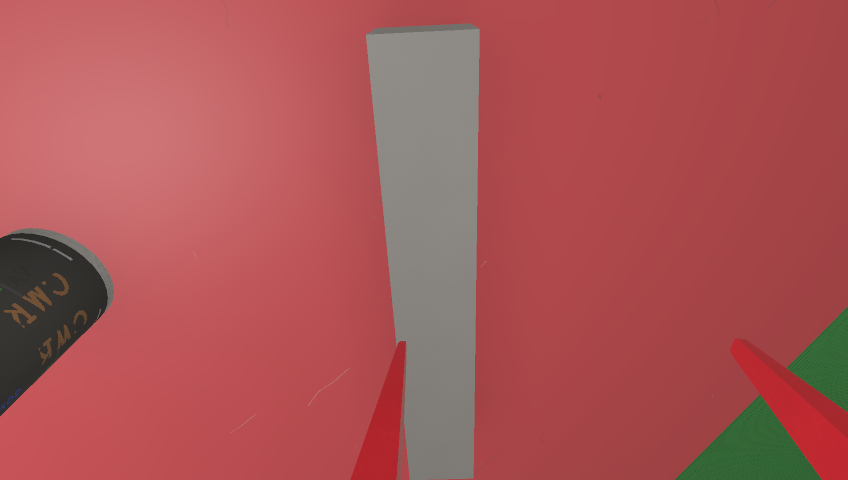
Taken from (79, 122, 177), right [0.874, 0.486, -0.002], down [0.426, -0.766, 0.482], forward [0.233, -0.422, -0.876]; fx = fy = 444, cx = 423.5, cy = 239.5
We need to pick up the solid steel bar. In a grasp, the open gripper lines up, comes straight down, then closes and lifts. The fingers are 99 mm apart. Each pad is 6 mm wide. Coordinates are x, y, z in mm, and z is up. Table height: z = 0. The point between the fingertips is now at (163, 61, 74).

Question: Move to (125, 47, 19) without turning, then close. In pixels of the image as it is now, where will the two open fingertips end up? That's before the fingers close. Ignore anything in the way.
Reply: (312, 242) and (556, 240)

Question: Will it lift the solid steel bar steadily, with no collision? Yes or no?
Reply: No

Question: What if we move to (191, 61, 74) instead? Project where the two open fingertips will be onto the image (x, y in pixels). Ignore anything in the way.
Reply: (484, 379) and (795, 377)

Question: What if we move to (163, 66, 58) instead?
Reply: (415, 305) and (716, 302)

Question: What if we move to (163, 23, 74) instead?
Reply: (353, 422) and (643, 420)

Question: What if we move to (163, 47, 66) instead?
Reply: (386, 360) and (684, 358)

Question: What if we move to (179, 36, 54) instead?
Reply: (414, 372) and (678, 369)

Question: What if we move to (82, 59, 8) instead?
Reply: (227, 159) and (478, 156)

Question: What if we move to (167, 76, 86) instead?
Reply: (442, 349) and (813, 346)
